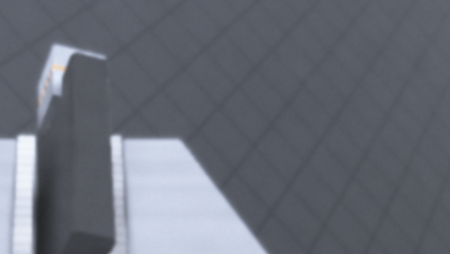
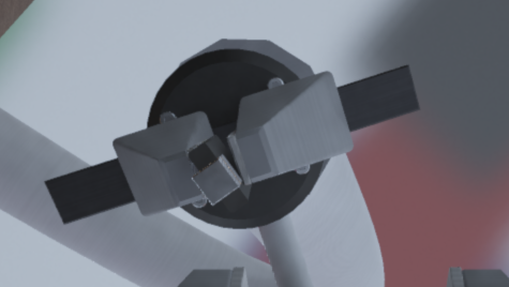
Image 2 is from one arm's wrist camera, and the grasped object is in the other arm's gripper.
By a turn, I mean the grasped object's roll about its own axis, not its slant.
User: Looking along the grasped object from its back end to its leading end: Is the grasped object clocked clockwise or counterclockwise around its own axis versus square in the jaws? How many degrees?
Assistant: 17° clockwise
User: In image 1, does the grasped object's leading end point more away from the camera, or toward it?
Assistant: Away
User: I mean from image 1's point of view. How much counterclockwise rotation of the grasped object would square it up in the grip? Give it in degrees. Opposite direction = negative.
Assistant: 17
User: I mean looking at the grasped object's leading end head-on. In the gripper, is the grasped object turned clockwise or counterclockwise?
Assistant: Counterclockwise
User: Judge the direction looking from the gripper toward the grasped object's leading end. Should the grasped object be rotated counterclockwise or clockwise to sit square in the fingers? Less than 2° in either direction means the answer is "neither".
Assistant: Counterclockwise
